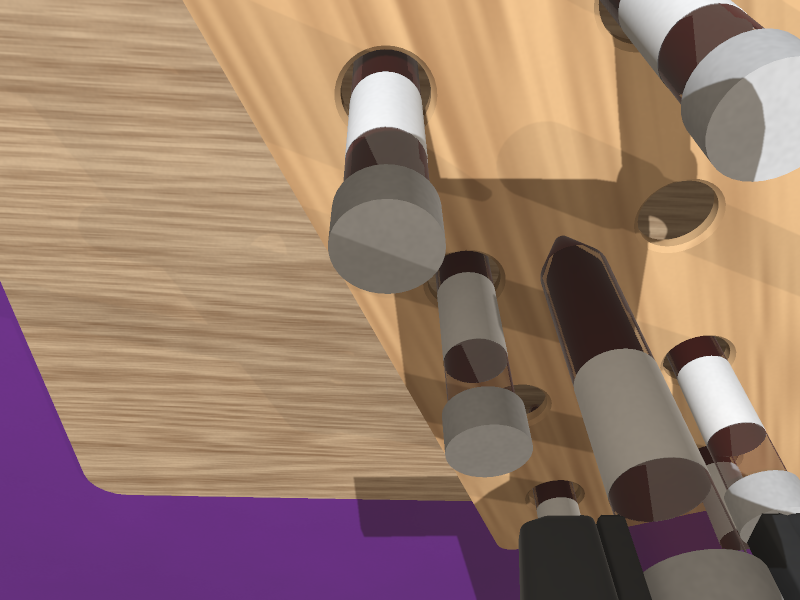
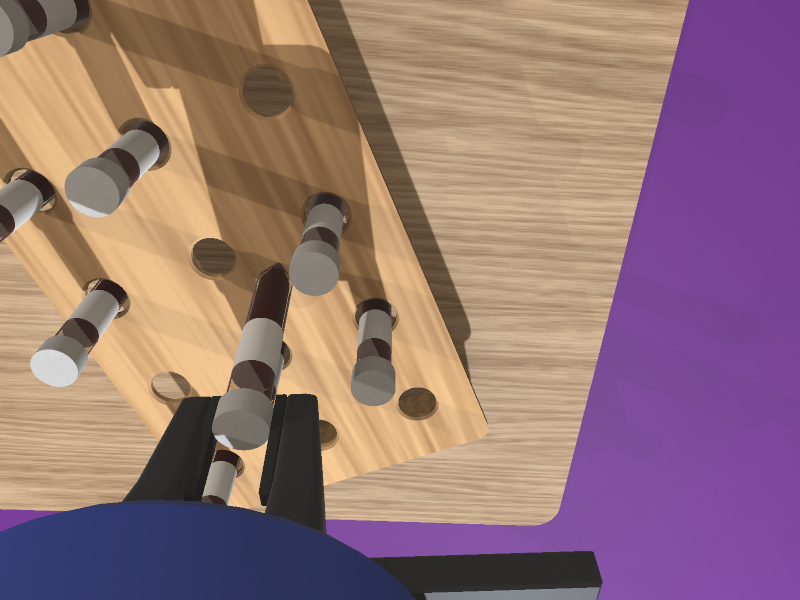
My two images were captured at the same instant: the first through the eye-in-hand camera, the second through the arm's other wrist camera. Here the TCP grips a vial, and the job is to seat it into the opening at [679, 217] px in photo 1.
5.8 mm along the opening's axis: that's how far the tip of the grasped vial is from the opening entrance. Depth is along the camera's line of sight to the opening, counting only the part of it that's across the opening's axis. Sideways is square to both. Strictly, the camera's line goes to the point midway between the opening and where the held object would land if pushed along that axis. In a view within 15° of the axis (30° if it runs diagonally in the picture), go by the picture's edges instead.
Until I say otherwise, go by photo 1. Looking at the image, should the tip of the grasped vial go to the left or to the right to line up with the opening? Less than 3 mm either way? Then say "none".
right

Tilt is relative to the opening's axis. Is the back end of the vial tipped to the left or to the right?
right

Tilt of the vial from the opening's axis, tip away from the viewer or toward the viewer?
away

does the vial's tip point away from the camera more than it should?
yes
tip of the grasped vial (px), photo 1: (562, 242)
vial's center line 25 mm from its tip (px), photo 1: (603, 348)
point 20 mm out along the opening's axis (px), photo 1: (728, 300)
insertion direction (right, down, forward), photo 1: [-0.02, -0.66, 0.75]
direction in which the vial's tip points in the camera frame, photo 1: [0.00, -0.59, 0.81]
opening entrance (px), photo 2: (212, 258)
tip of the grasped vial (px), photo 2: (278, 266)
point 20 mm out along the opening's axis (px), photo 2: (194, 292)
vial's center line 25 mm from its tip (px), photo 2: (266, 319)
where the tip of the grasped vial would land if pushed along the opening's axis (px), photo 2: (281, 256)
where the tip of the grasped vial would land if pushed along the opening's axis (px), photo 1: (554, 221)

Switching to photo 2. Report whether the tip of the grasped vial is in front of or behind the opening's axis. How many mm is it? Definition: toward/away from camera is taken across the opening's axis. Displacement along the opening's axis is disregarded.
9.3 mm in front

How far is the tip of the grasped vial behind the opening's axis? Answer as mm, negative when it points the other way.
-9.3
